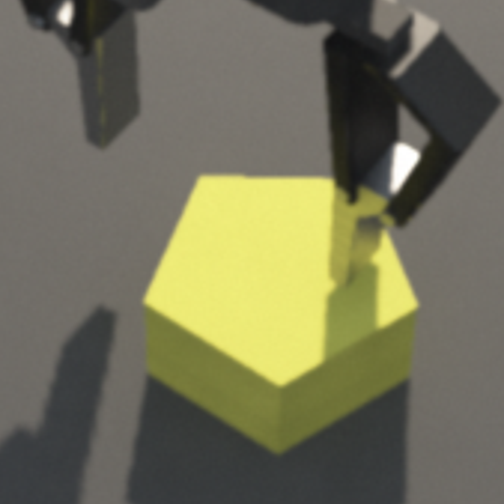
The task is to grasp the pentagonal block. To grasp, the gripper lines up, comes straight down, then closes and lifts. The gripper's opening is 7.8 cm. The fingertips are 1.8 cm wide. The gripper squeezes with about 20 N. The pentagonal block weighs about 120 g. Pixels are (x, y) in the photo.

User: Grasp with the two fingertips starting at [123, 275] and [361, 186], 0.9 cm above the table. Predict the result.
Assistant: It slips out as the fingers close.
